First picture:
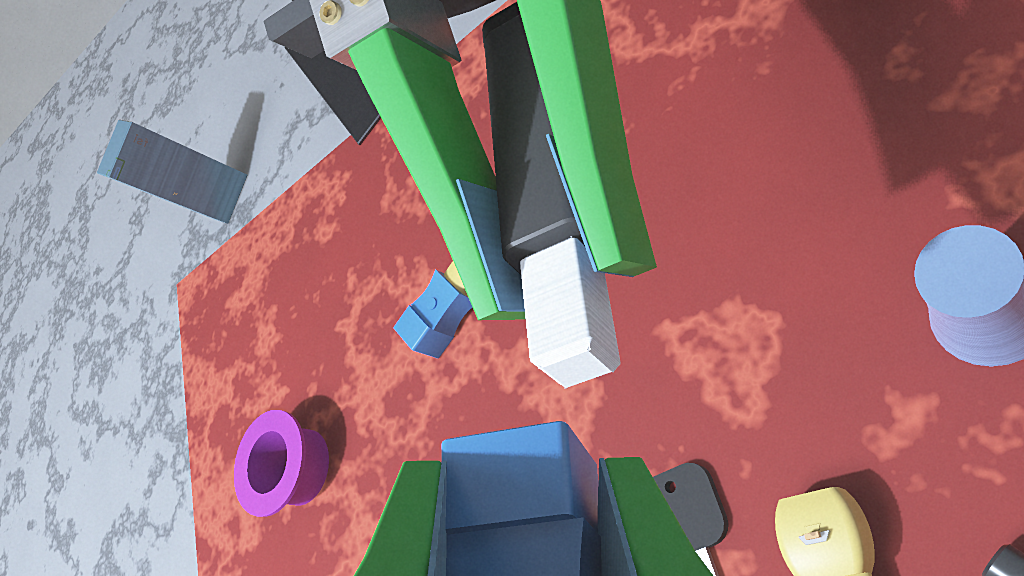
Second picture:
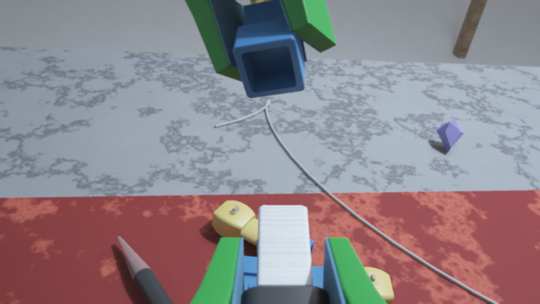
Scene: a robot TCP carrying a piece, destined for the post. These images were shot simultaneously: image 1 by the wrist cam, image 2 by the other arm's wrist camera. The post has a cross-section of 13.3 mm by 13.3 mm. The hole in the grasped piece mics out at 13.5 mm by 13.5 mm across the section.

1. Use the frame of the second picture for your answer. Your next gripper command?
Tilt the piece's rear end 3.7° left, pivoting on its leading end. Turn it 12.6° counterclockwise, as seen from its rear end. Shift the piece 3.0 mm right and 30.4 mm away from the camera. Then push it straight on.
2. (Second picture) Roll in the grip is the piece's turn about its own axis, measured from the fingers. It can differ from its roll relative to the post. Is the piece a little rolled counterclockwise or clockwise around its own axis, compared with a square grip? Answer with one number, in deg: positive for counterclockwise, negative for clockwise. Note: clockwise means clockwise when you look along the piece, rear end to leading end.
+19.8
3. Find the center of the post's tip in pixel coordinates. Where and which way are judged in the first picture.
x=576, y=369
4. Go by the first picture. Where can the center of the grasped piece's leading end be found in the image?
x=522, y=452
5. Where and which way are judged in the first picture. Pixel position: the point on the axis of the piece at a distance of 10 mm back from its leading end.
x=524, y=524
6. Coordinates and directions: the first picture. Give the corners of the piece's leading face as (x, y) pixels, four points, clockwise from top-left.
x=438, y=439, x=565, y=418, x=598, y=465, x=485, y=481
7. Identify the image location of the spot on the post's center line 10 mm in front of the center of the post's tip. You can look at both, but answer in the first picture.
x=583, y=418
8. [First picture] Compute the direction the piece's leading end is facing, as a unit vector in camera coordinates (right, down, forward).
[-0.02, -0.84, 0.55]
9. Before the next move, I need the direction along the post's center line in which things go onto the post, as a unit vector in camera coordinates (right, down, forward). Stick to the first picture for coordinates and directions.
[-0.07, -0.81, 0.58]
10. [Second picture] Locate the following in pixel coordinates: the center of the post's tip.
x=282, y=216
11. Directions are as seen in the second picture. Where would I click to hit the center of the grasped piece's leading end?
x=269, y=70
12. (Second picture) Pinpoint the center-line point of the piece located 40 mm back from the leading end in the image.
x=277, y=6
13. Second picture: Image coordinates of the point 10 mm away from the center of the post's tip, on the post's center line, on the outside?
x=281, y=189
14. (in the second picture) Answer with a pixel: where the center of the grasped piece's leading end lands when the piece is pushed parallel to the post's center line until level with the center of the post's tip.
x=269, y=137
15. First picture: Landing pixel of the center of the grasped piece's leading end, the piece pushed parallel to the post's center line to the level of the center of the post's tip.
x=507, y=288
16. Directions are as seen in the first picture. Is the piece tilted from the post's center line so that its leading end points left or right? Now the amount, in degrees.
Right, 3.2°
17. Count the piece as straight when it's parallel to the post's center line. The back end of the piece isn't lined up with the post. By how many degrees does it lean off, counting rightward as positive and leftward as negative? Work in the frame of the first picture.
-3.2°
